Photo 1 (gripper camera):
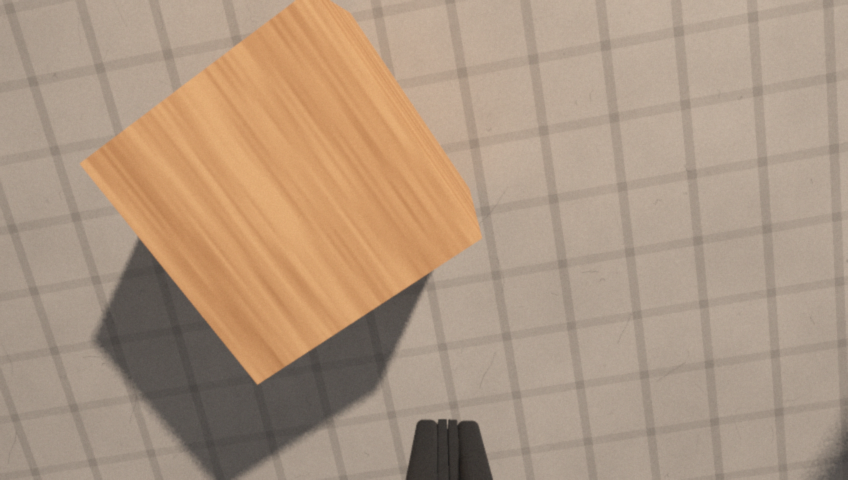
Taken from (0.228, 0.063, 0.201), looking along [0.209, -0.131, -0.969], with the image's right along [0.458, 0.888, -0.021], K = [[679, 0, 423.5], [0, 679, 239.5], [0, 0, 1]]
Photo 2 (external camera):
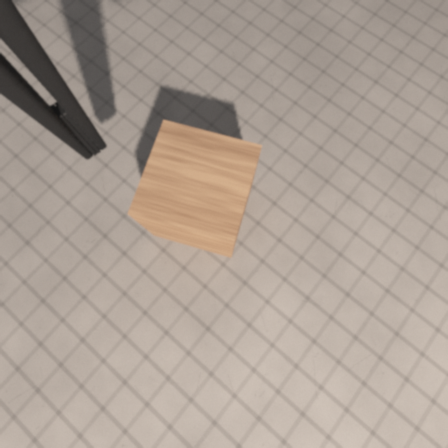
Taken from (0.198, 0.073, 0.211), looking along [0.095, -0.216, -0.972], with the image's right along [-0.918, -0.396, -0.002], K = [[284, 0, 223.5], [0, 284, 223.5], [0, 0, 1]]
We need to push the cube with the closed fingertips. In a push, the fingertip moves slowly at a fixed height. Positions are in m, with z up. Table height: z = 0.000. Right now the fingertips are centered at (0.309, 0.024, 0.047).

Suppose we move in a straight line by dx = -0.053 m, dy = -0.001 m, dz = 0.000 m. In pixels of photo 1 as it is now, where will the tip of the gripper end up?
(339, 255)

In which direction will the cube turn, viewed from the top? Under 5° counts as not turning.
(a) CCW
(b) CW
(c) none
c

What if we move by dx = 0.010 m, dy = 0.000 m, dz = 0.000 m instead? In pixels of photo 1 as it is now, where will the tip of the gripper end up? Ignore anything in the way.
(464, 465)

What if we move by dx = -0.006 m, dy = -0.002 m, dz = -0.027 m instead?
(430, 371)

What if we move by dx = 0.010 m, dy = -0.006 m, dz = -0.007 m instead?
(442, 459)

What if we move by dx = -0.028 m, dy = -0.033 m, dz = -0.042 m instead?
(308, 335)

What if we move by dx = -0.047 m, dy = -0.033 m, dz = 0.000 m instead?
(238, 332)
